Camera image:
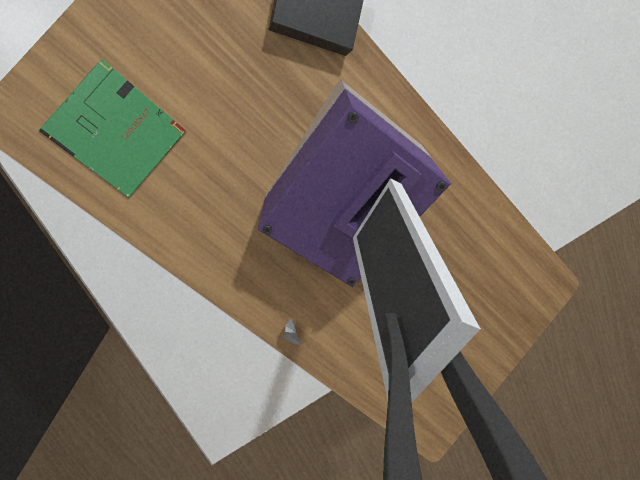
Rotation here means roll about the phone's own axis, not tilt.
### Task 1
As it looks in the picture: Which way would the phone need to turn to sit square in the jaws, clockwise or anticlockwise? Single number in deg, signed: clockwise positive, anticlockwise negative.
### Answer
-27
